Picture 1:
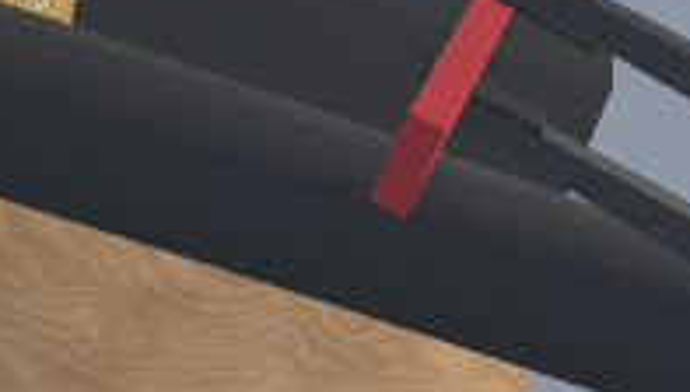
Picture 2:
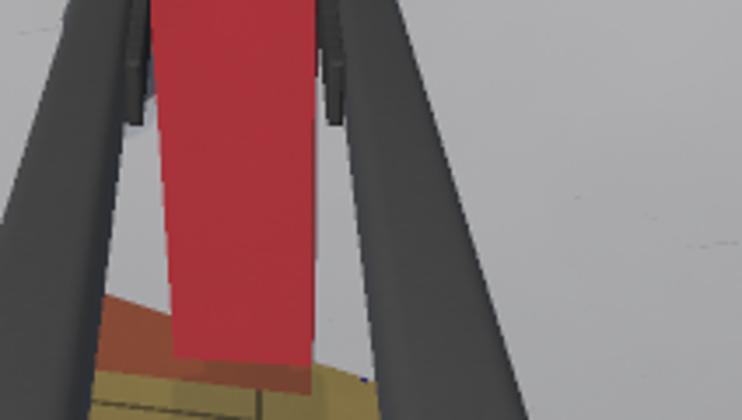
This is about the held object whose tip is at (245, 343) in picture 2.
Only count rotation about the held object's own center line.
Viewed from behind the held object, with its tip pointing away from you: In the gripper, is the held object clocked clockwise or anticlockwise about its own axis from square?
clockwise
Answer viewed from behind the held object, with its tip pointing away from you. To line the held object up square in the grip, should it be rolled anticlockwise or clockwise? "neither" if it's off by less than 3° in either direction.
anticlockwise
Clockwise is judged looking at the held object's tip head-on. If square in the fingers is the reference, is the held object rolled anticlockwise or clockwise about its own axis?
anticlockwise
